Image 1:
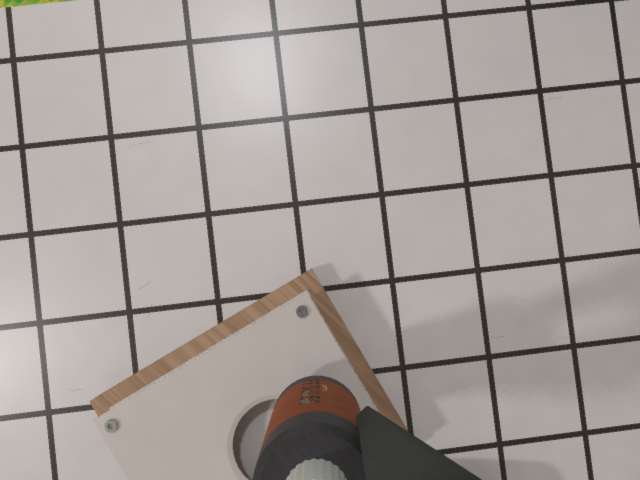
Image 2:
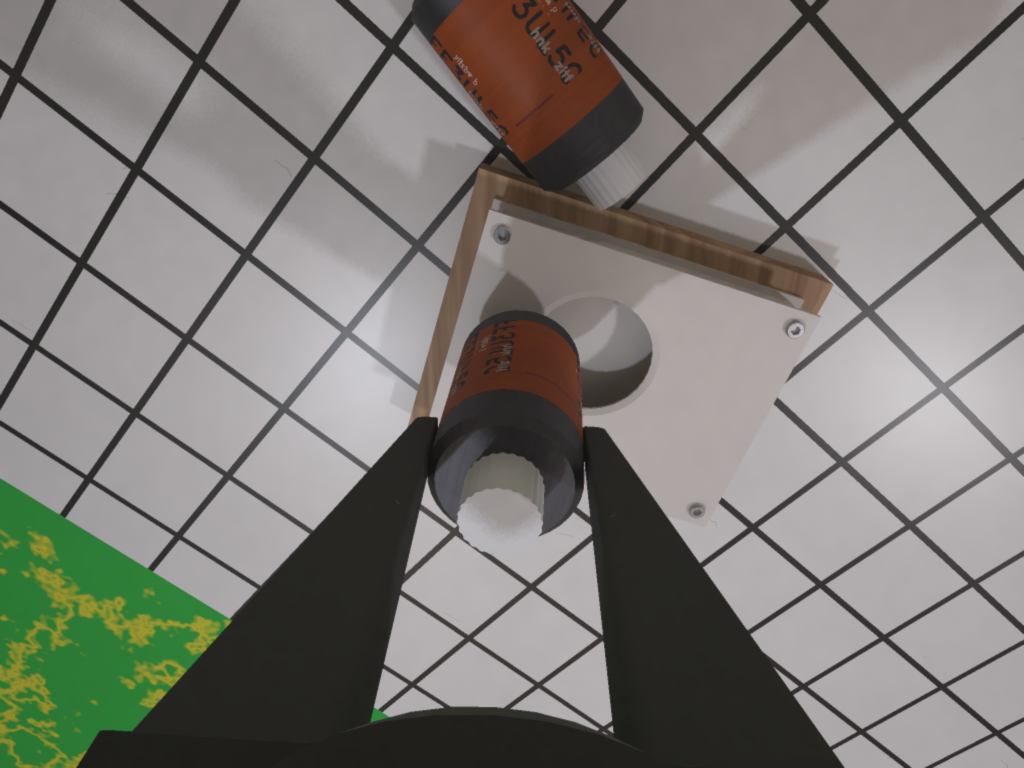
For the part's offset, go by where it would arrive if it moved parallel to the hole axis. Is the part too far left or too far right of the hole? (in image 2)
left

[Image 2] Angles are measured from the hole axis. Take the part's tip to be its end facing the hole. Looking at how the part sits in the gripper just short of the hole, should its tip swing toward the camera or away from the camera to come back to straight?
Its tip should swing 2° away from the camera.

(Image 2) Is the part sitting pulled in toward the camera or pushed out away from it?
Pulled in toward the camera, 2.5 mm.

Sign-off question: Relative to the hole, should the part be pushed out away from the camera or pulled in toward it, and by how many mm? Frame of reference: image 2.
Out away from the camera, 2.5 mm
